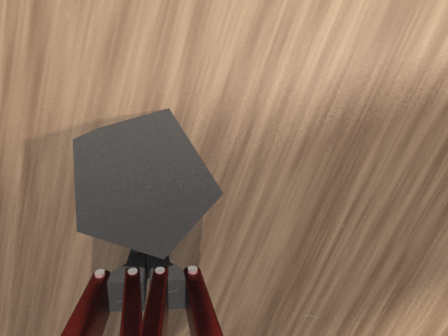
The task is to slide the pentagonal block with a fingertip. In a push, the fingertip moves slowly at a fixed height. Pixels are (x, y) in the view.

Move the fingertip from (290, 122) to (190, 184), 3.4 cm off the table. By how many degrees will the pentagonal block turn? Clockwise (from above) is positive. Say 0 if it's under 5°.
20
